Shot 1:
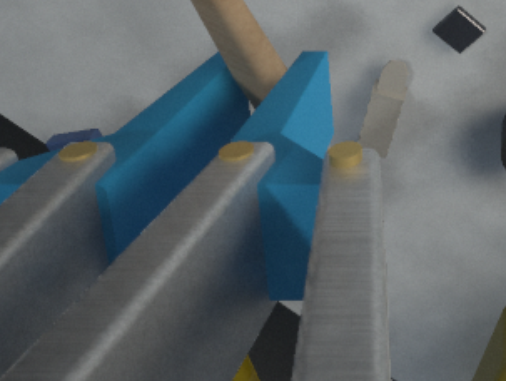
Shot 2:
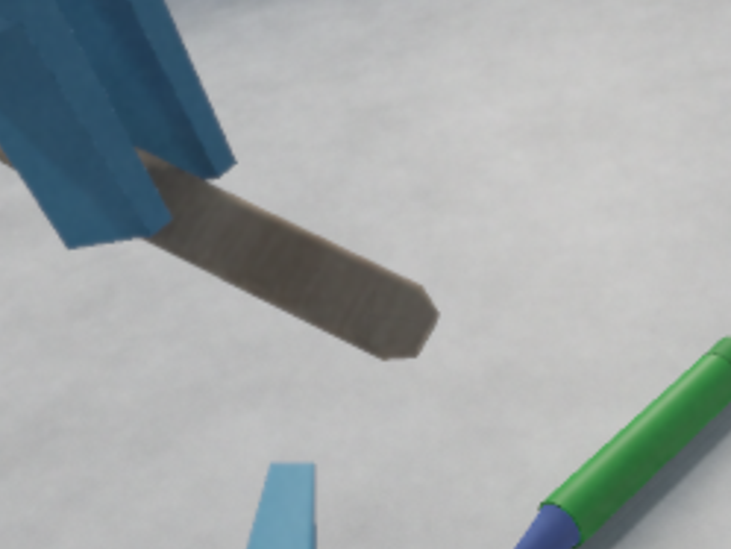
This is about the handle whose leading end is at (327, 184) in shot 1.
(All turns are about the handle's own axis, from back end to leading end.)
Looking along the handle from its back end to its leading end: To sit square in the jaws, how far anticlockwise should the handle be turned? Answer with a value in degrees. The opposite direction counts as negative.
27
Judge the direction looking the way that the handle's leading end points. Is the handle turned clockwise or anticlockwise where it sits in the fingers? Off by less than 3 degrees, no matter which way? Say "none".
clockwise
